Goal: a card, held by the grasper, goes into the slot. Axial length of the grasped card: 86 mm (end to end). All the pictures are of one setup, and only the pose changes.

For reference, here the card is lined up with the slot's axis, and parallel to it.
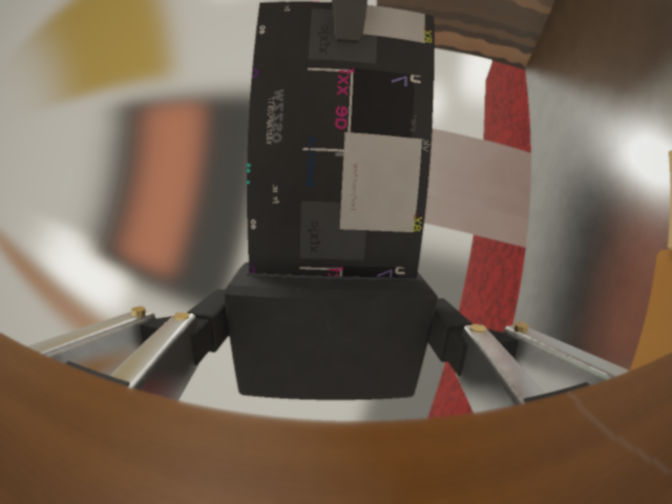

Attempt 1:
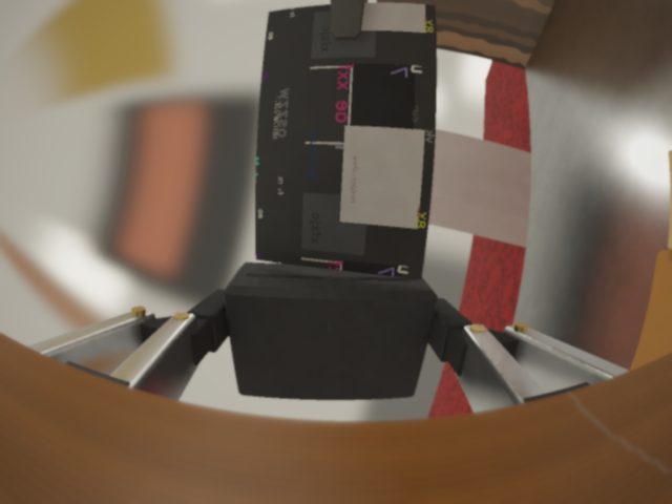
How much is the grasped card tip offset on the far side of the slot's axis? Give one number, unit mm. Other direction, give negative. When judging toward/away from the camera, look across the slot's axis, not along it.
0
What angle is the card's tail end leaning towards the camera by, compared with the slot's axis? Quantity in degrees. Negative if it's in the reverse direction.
-2
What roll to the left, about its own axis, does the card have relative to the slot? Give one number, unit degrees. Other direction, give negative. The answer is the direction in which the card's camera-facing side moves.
15
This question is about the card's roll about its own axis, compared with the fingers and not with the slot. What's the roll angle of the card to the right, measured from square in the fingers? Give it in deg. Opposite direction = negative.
0
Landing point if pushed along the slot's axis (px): (334, 277)

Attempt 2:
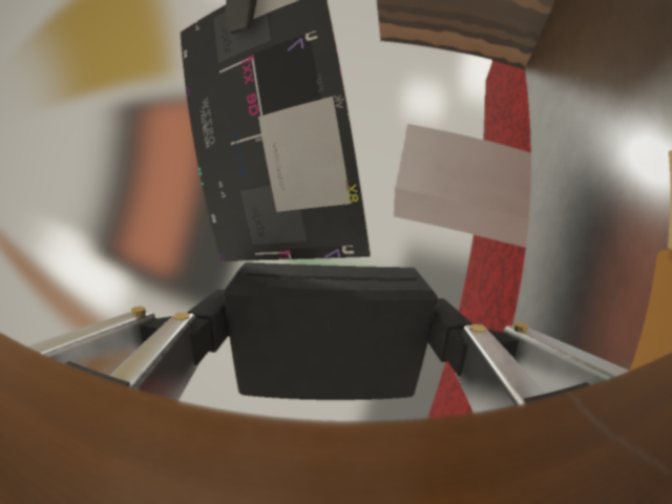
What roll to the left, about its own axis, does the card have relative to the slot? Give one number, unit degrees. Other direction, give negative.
23
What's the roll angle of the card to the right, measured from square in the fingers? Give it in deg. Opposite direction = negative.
0
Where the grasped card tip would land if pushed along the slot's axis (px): (285, 275)

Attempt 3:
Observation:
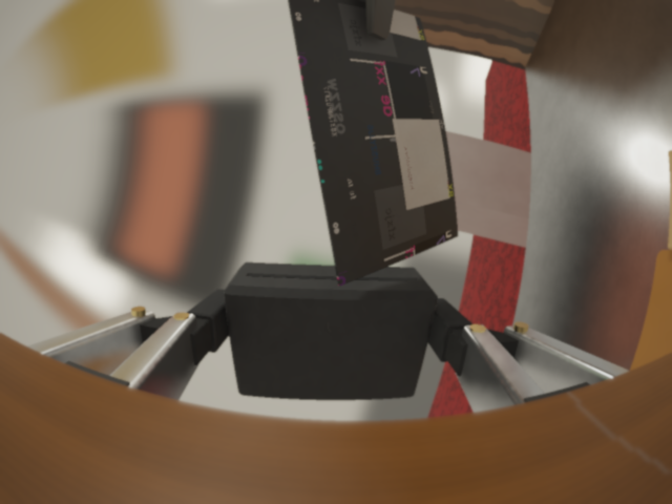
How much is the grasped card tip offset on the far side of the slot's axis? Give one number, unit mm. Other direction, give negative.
5
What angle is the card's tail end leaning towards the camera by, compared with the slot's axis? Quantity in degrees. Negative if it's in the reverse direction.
-1
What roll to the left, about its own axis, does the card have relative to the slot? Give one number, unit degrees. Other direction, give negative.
-29
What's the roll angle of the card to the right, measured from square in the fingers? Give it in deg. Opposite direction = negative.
-10
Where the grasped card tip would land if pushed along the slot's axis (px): (406, 278)

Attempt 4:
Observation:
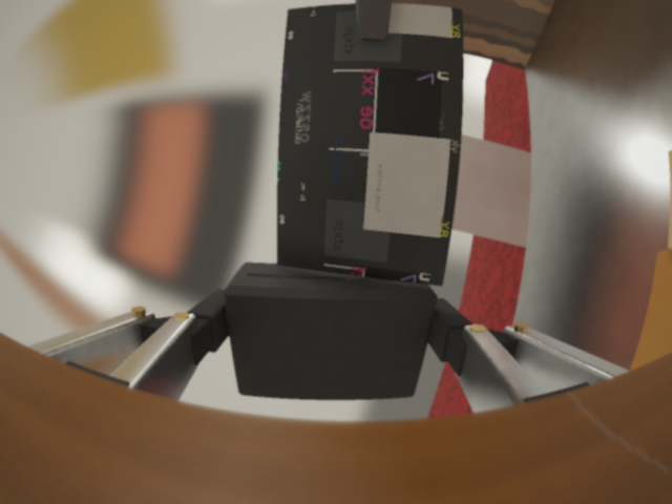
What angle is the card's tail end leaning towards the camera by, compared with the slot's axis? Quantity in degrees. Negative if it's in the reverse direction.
0
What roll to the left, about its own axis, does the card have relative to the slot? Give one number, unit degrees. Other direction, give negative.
16
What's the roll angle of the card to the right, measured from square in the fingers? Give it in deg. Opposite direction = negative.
-12
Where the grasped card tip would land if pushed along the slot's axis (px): (356, 279)

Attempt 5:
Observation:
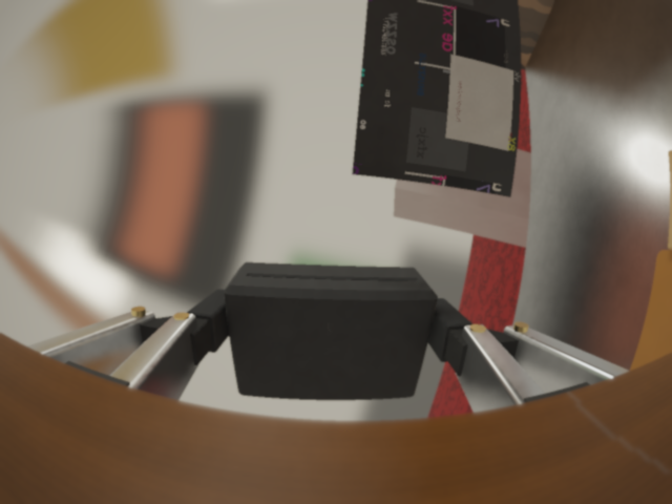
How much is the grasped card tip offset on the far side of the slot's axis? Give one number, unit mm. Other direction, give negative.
9
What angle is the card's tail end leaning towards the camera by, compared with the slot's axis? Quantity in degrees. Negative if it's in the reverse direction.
-1
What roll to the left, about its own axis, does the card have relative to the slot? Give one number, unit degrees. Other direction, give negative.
7
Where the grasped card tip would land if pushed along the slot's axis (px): (425, 277)

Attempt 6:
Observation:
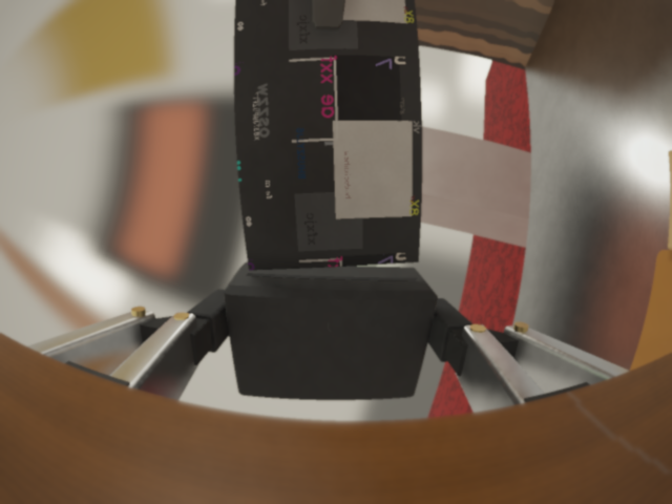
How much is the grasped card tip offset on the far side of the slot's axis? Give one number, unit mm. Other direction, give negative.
0
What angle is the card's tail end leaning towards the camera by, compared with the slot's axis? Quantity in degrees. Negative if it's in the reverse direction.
2
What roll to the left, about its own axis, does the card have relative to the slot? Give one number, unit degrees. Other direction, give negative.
0
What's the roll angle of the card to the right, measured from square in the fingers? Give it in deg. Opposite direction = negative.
0
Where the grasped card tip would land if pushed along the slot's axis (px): (333, 278)

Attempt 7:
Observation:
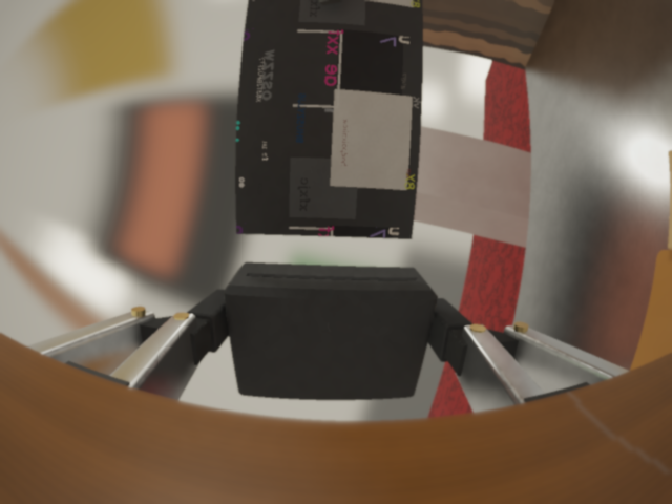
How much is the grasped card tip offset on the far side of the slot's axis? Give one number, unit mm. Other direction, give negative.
0
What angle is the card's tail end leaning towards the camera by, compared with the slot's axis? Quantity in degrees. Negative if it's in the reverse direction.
0
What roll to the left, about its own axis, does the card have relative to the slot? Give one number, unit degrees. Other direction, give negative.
0
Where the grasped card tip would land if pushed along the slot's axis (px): (323, 277)
